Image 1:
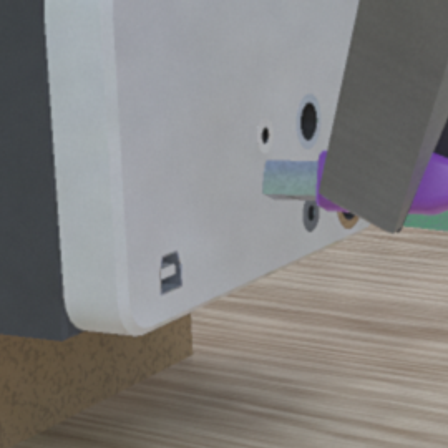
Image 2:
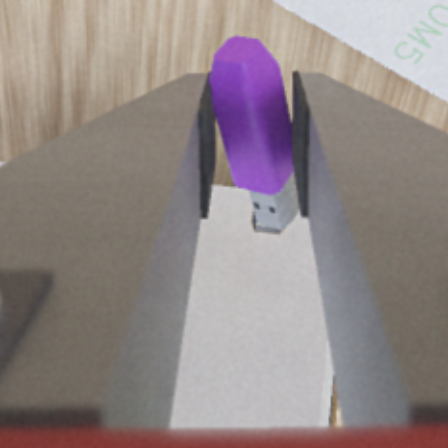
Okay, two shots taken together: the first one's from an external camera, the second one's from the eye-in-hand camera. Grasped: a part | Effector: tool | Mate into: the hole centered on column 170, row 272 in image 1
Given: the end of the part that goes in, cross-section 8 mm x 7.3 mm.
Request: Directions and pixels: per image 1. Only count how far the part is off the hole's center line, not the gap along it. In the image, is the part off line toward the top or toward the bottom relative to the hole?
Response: Toward the top
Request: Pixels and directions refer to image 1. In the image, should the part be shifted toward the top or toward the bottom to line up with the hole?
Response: Toward the bottom
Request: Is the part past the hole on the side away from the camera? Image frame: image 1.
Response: No
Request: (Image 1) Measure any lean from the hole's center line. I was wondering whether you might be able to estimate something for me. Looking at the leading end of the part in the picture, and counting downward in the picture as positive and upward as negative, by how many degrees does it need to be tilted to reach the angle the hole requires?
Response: -3°
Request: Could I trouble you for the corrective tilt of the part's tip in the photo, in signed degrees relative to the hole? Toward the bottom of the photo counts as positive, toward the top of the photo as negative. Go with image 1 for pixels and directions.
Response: -3°
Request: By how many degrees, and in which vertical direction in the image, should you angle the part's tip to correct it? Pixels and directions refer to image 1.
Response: 3° up
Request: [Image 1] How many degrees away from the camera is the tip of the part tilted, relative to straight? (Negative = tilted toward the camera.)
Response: -10°
